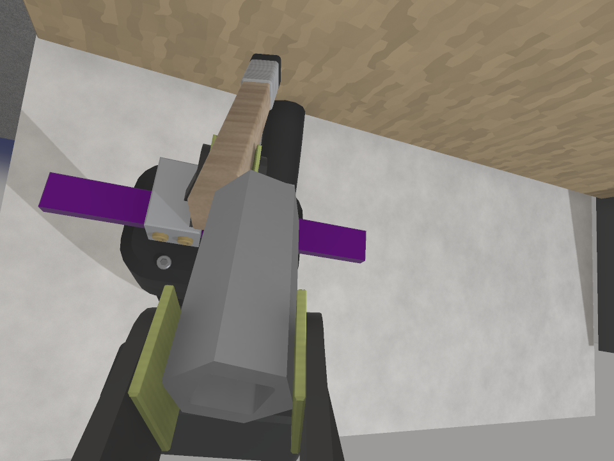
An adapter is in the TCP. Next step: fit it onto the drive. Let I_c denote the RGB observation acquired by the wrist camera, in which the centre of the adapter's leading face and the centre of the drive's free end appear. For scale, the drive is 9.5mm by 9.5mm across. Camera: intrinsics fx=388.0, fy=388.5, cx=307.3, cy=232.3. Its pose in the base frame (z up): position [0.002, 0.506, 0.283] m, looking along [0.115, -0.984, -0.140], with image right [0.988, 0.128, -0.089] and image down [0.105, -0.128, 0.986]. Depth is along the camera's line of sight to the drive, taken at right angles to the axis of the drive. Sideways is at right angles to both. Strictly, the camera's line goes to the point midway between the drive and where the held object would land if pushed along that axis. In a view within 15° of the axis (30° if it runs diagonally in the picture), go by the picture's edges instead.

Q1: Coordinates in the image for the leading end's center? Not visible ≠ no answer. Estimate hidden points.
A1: (258, 206)
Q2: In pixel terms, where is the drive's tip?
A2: (210, 215)
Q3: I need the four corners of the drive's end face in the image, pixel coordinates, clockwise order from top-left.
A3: (186, 197), (229, 200), (232, 232), (193, 228)
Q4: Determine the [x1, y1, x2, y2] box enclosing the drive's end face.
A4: [186, 197, 232, 232]
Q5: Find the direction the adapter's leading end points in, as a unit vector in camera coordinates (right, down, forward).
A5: [0.00, -0.68, 0.73]
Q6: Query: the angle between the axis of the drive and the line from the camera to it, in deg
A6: 43.8 degrees
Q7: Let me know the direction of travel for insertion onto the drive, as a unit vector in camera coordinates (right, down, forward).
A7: [0.07, -0.68, 0.73]
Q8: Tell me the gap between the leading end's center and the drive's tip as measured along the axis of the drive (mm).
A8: 1.6 mm
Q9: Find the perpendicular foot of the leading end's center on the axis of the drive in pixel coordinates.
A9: (208, 220)
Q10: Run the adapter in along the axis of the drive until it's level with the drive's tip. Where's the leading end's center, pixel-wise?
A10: (259, 201)
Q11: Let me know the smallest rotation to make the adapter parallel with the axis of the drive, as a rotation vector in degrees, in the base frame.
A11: [0, -3, 2]
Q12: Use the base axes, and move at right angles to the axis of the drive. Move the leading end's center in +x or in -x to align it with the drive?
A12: -x
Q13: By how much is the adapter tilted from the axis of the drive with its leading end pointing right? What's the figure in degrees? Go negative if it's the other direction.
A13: -3.6
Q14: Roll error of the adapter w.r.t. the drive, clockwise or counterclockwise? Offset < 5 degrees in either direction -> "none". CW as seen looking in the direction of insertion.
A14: Clockwise
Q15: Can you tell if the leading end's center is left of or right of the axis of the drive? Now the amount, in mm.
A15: Right, 9.4 mm
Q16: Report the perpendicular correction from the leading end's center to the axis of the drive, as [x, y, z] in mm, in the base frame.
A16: [-10.9, -5.6, 3.4]
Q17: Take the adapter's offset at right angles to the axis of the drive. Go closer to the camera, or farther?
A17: Farther.
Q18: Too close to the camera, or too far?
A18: Too close.
